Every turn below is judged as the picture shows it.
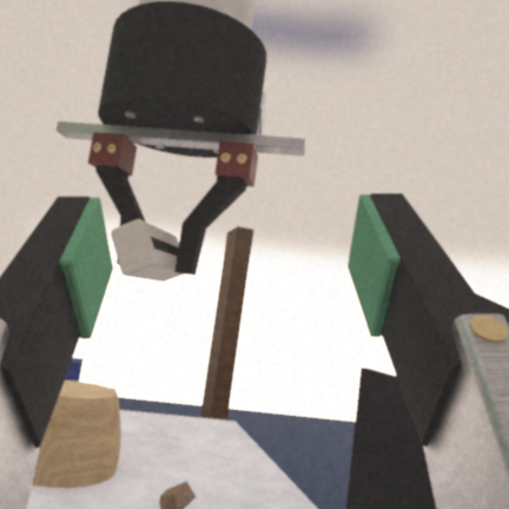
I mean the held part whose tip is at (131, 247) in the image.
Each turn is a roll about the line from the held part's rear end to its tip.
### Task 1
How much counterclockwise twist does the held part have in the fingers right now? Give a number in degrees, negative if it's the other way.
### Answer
26
